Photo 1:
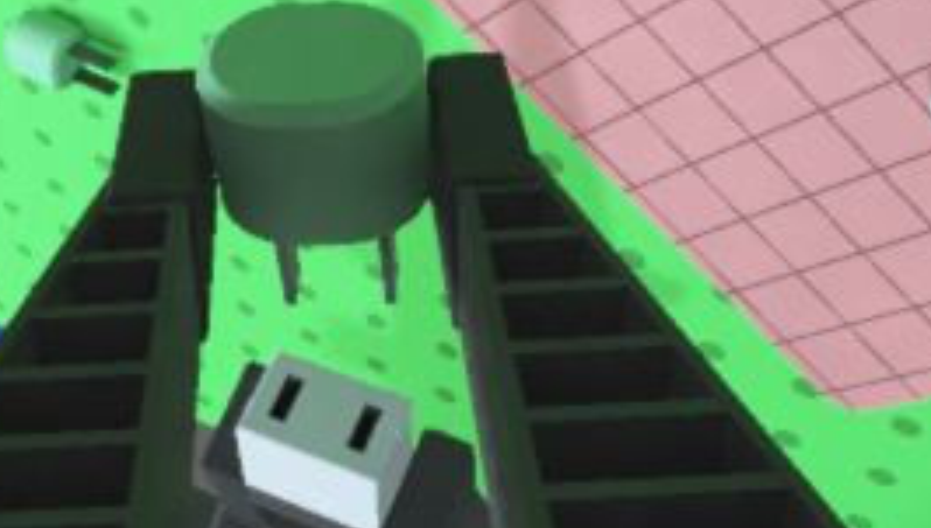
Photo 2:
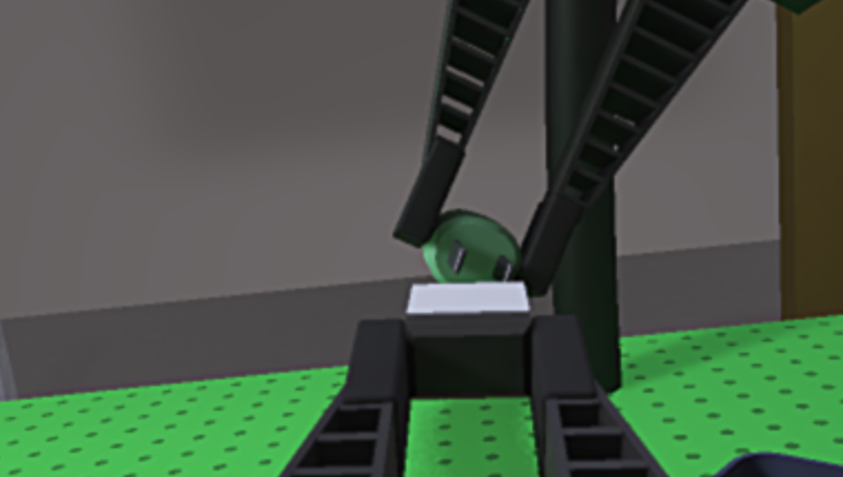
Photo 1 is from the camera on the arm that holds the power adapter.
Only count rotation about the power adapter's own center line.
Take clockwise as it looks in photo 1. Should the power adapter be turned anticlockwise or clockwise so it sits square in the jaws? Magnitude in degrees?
6° anticlockwise
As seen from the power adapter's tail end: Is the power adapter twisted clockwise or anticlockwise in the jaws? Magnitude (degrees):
6° clockwise
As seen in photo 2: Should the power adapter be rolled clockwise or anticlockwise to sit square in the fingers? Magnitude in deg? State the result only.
6° clockwise
